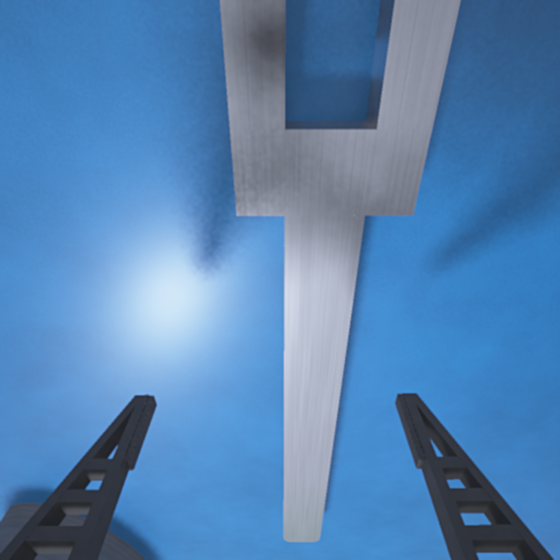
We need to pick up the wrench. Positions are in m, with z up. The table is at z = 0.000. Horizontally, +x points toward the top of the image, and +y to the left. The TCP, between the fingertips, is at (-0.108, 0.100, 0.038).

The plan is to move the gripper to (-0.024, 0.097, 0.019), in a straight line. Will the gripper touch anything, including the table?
No.

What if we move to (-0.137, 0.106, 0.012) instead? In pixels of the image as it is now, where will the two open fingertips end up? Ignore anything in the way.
(174, 392) and (352, 390)
